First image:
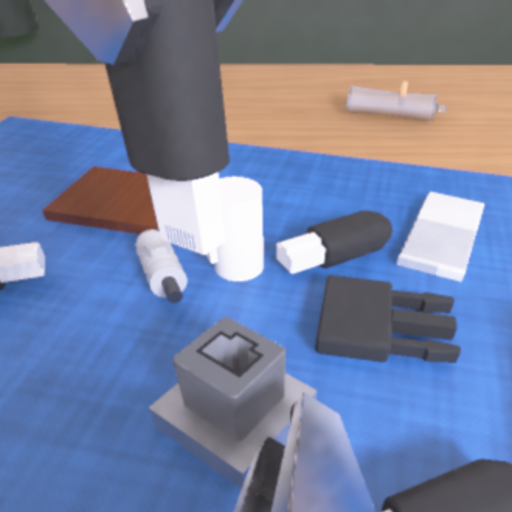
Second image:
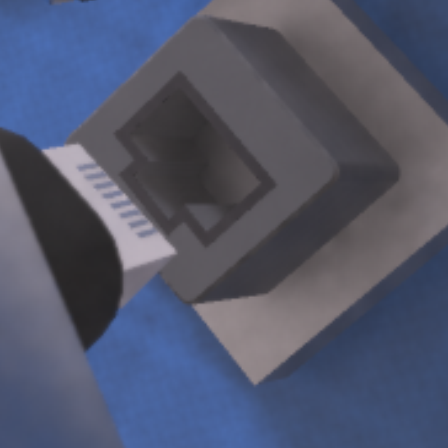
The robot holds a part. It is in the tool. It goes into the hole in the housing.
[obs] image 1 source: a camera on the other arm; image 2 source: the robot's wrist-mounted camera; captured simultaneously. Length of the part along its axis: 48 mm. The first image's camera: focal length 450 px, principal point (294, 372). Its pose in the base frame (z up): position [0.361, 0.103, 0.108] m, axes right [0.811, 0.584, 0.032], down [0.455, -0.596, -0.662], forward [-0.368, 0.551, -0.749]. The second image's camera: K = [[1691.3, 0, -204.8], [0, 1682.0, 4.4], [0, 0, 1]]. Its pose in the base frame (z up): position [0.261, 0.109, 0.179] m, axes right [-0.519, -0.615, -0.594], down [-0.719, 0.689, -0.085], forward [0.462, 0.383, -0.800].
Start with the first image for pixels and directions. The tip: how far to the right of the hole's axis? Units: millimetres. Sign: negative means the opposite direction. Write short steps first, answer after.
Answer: Tip at (193, 241), hole at (229, 353)
Gap along the axis ≈ 28.3 mm
Pushed straight in, it lands at (209, 340)
Its miss has a component of 18.6 px left
Scale that way ≈ 4.07 px/mm
Offset = 18.6 / 4.07 = 4.6 mm
=> -4.6
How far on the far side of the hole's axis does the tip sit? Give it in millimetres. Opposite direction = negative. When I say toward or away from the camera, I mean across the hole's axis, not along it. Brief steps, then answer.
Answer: The first image: tip at (193, 241), hole at (229, 353)
The second image: tip at (101, 224), hole at (193, 158)
Let g be the gap along the axis, d the offset away from the first image's camera, and s the offset to the right in the first image
s ≈ -4.6 mm
In the first image it looks 23.5 mm out along the axis: 0.7 g + 0.72 d + 0.02 s = 23.5
In the second image it looks 5.5 mm across the axis (down is positive): 1.0 d - 0.01 s = 5.5
Solving: g = 28.1 mm, d = 5.5 mm
=> 5.5
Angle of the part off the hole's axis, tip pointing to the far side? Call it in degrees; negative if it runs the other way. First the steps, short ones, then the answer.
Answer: Tip at (193, 241)
30 mm back along its center line: (163, 66)
If it were straight, that would be at (167, 70)
The difference has a component of 5.6 px to the far side
At about 1.94 px/mm, that's 5.6 / 1.94 = 2.9 mm
Its rear end leans asin(2.9 / 30) = 6° that way, so its tip points to the near side
=> -6
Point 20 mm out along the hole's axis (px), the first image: (222, 287)
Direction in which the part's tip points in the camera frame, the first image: [0.01, 0.73, 0.69]
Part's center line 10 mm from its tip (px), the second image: (44, 240)
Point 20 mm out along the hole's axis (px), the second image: (97, 155)
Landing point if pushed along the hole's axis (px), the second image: (238, 218)
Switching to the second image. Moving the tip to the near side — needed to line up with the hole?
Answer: No
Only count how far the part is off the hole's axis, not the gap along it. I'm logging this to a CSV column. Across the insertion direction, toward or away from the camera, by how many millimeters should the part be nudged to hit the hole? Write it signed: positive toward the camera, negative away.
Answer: -4.3
